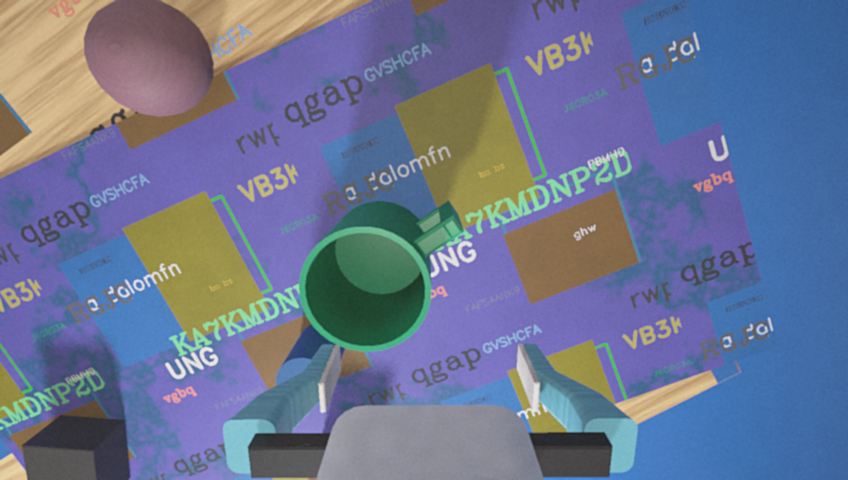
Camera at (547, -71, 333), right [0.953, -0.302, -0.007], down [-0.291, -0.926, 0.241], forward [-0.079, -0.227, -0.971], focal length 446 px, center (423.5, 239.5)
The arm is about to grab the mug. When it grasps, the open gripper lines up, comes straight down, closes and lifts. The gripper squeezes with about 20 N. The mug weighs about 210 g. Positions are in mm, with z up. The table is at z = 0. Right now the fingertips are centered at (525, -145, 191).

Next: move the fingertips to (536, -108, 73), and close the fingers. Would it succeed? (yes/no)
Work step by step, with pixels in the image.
Open fingertips: (374, 198) and (480, 197)
Their height above the table: 73 mm
Way in: clear.
Between the pads: nothing. They close 5 mm to the side of it.
Answer: no
